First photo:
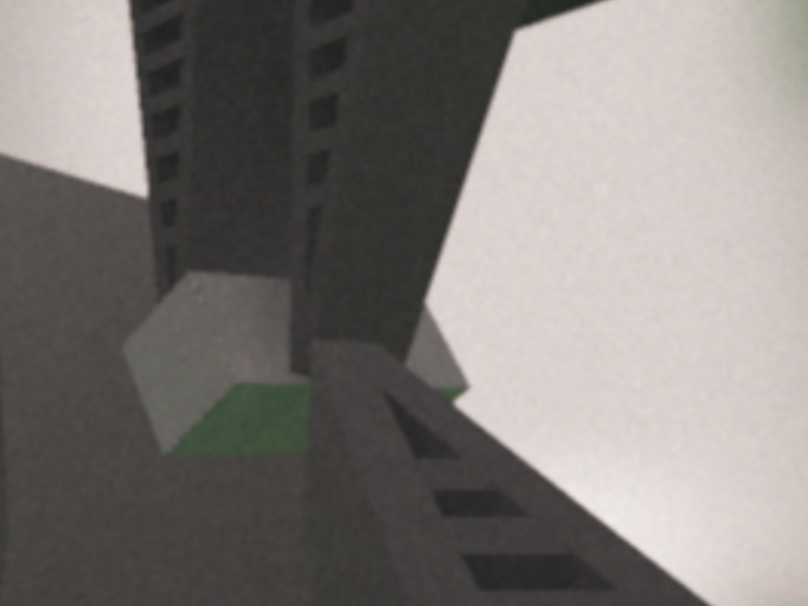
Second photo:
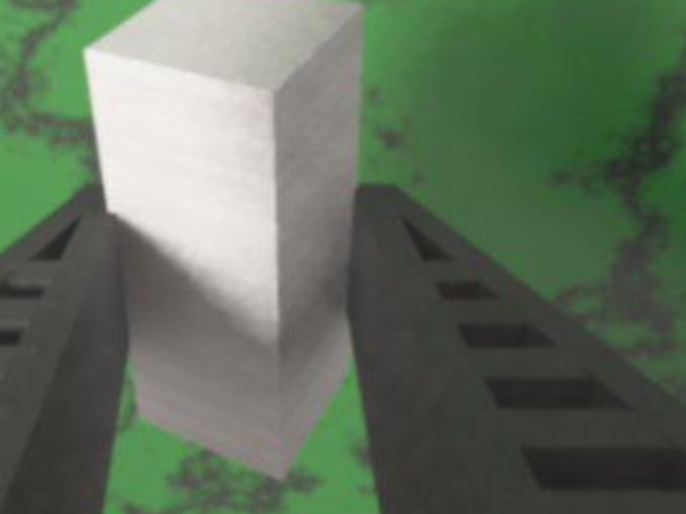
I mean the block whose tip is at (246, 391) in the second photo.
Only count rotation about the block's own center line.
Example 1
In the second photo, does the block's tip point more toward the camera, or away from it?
Away
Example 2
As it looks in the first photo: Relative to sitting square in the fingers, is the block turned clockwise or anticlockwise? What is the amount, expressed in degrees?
Anticlockwise, 29 degrees
